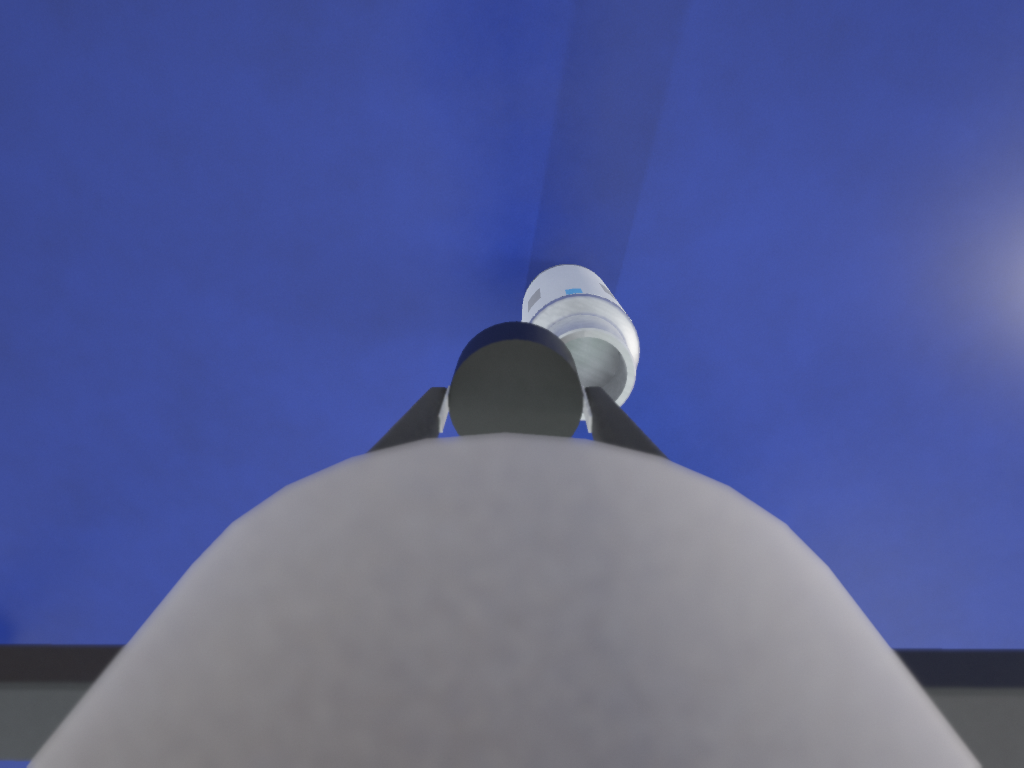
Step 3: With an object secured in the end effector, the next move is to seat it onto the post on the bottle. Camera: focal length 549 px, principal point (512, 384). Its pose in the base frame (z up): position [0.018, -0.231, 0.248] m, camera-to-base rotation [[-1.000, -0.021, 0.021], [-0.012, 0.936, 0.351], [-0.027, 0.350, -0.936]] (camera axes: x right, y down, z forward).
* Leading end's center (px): (516, 380)
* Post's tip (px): (586, 376)
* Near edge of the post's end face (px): (582, 330)
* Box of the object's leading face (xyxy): [455, 321, 576, 434]
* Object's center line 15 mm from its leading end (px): (515, 401)
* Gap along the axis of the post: 7.7 mm
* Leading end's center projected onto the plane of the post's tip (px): (516, 371)

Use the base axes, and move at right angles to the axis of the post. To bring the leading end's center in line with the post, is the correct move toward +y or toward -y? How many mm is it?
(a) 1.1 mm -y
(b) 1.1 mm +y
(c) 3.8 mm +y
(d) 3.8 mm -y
b

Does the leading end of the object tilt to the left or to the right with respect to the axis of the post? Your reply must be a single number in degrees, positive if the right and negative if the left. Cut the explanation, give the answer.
-0.6

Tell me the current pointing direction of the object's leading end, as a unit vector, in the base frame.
[0.01, -0.02, -1.00]

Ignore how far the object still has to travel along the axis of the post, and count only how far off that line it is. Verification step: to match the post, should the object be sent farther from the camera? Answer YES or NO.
YES

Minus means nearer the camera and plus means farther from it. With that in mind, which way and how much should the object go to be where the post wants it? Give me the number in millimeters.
+4.3 mm

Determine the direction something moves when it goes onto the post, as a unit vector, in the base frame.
[0.00, 0.00, -1.00]

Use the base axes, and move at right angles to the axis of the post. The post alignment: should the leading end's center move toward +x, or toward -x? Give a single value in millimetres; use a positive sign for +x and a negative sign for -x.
-21.0

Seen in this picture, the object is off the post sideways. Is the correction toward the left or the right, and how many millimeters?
Toward the right, 20.6 mm
